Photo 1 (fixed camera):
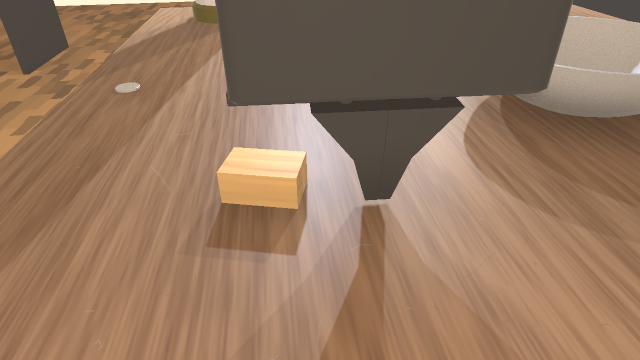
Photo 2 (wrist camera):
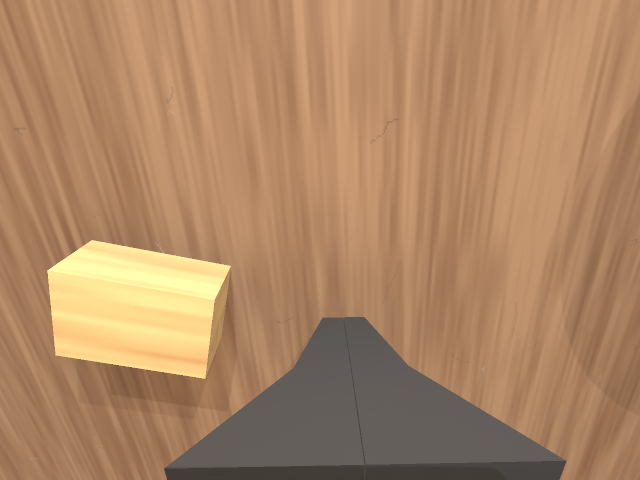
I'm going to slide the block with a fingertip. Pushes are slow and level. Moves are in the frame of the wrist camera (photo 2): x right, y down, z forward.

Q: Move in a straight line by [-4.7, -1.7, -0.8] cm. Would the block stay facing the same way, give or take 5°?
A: No
